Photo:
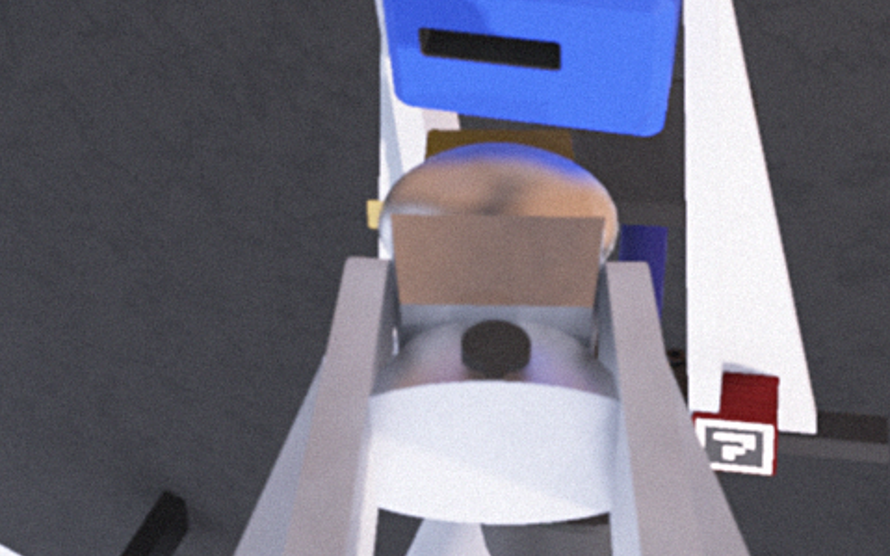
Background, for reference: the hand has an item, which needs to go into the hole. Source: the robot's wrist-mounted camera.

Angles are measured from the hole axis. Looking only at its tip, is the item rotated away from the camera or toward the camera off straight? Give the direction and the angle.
Away from the camera, 15°
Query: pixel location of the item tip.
(498, 141)
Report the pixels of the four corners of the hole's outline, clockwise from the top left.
(419, 28), (560, 43), (559, 70), (421, 55)
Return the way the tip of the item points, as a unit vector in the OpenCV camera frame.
[0.03, -0.56, 0.83]
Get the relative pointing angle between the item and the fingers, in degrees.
0
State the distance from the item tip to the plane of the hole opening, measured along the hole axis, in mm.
18.3
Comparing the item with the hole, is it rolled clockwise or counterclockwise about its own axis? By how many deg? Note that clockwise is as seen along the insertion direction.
1° clockwise
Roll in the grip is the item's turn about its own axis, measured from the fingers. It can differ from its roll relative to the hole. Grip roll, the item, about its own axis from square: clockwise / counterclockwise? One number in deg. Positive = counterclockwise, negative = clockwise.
0
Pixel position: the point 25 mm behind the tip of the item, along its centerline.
(497, 246)
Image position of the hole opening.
(489, 49)
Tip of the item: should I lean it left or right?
Right.
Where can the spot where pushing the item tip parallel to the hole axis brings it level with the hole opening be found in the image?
(522, 59)
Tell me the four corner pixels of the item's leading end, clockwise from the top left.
(430, 128), (567, 130), (566, 153), (430, 152)
